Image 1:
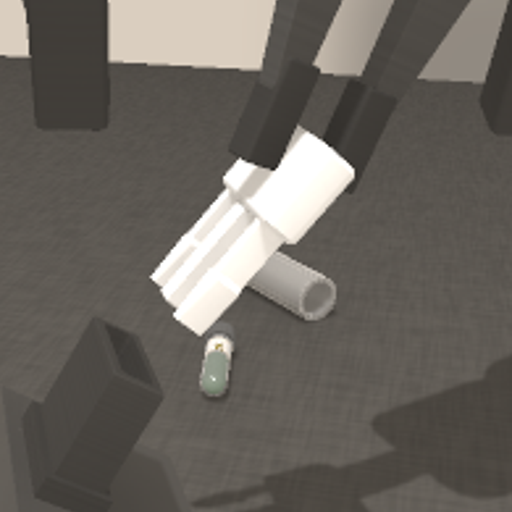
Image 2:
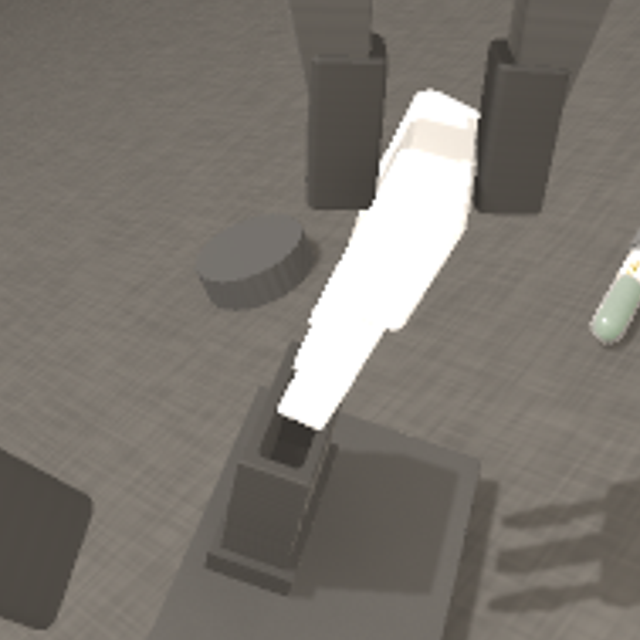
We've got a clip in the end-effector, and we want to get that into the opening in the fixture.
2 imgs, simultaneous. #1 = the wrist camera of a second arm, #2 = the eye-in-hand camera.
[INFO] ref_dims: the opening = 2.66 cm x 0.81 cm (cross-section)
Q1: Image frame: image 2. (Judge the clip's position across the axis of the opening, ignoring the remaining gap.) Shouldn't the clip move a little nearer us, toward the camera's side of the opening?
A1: No
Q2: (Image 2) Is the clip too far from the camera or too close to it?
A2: Too close to the camera, by 5.6 mm.
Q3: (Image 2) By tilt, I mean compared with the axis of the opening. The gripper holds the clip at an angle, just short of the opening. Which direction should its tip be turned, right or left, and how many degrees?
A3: Right, 10.3 degrees
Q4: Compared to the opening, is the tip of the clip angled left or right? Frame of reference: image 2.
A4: Left.
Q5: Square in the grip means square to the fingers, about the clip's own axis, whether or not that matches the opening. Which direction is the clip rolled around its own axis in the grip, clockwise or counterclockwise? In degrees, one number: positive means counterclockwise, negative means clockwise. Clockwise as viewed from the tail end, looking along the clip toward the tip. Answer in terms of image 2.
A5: -15.0
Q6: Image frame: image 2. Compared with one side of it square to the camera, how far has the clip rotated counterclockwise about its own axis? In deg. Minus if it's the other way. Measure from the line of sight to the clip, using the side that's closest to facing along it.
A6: +8.6
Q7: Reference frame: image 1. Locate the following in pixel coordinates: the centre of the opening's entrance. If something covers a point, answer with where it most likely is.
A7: (128, 353)
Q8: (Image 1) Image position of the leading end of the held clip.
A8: (174, 305)
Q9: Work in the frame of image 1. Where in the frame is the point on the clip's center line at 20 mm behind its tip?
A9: (234, 236)
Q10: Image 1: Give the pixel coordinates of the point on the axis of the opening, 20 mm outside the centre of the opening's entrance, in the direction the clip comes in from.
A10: (172, 279)
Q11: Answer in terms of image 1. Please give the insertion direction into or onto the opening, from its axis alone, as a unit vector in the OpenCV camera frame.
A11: [-0.50, 0.83, 0.27]
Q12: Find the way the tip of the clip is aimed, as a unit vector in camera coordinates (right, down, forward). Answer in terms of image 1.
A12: [-0.64, 0.74, 0.19]
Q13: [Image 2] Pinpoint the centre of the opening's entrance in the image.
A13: (300, 407)
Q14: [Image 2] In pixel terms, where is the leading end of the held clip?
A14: (317, 368)
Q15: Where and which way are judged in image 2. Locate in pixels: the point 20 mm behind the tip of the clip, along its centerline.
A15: (365, 286)
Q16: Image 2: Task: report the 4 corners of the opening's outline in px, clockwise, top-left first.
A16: (300, 350), (341, 364), (301, 470), (256, 455)
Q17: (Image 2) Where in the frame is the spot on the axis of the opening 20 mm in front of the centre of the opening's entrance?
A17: (321, 328)
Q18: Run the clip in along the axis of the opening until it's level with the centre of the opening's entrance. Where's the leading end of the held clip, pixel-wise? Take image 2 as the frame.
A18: (299, 432)
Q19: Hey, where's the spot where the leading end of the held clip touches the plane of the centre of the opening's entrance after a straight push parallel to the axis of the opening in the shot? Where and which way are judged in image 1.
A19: (137, 366)
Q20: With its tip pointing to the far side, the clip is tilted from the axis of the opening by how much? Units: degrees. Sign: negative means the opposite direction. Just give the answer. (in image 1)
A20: -4.3
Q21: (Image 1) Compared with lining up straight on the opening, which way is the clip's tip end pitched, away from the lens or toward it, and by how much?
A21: Toward the lens, 4.3°
